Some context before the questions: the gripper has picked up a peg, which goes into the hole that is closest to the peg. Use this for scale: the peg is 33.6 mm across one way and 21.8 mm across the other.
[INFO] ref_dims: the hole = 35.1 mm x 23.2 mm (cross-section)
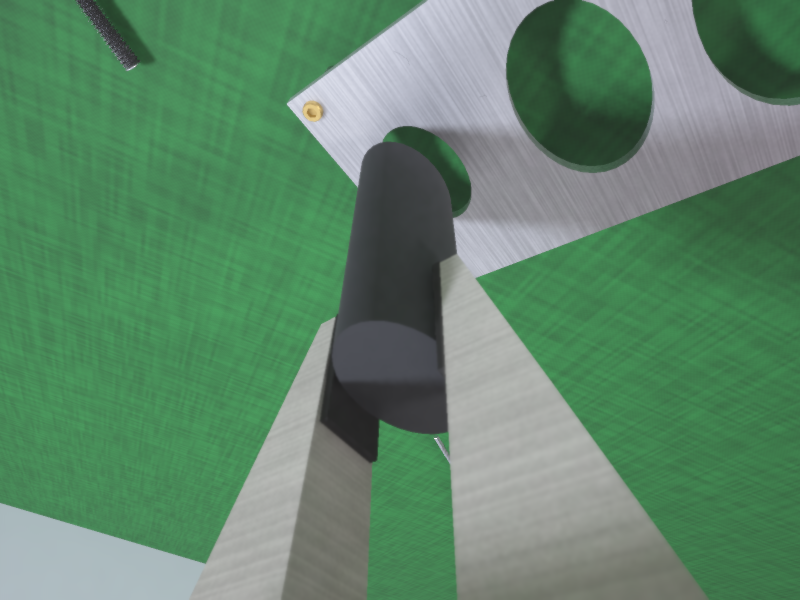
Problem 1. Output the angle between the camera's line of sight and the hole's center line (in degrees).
34.3
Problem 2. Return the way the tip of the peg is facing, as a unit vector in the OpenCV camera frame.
[0.02, -0.64, 0.77]
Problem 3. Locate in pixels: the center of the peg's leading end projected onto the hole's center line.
(421, 197)
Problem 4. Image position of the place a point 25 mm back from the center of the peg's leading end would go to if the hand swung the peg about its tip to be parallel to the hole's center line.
(392, 250)
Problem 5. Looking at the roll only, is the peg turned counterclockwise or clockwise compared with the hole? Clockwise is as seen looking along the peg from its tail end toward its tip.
clockwise
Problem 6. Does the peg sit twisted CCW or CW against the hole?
It sits twisted 2.0° CW.
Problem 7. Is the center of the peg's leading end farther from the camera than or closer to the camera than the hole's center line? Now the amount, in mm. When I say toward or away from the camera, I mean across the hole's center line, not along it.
0 mm
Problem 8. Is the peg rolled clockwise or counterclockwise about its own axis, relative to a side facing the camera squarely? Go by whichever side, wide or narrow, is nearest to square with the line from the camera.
counterclockwise
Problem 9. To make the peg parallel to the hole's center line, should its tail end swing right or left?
left
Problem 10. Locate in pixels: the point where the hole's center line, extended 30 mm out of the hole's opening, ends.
(412, 240)
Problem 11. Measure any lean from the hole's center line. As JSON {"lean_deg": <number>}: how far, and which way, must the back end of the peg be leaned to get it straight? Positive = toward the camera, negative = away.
{"lean_deg": -8.8}
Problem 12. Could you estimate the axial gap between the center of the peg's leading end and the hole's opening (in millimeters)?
11
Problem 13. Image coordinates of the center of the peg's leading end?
(407, 192)
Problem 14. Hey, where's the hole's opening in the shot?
(426, 175)
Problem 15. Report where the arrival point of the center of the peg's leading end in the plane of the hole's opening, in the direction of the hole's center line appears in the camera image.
(412, 171)
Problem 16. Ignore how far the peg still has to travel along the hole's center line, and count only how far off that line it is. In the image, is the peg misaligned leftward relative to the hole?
Yes
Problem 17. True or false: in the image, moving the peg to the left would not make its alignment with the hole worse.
False
